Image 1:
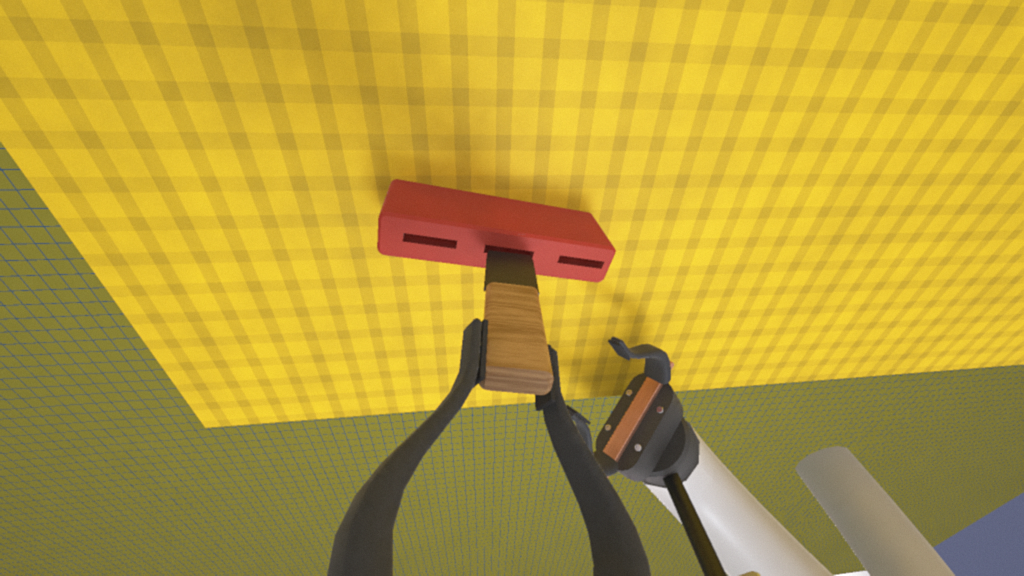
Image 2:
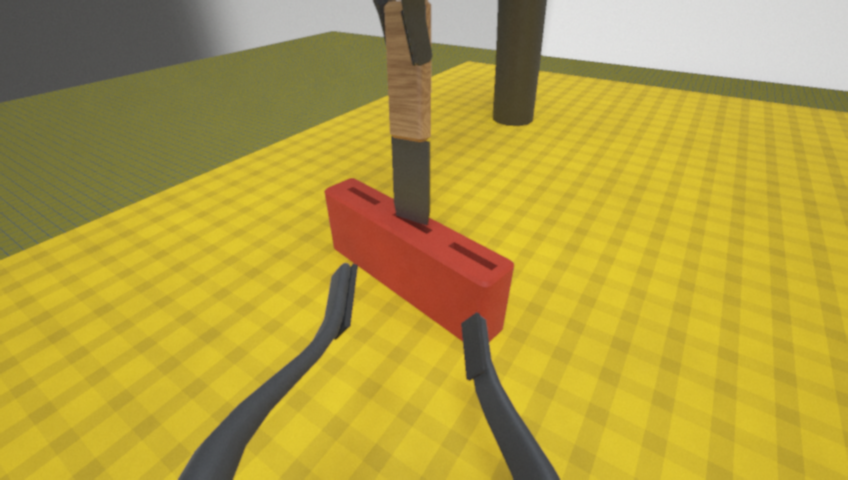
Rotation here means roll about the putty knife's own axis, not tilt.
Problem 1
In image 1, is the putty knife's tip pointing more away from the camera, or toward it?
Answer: away

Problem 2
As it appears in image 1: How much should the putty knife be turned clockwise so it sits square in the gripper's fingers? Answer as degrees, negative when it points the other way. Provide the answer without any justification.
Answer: 24

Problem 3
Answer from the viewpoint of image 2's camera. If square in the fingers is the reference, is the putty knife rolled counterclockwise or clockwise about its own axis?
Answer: counterclockwise
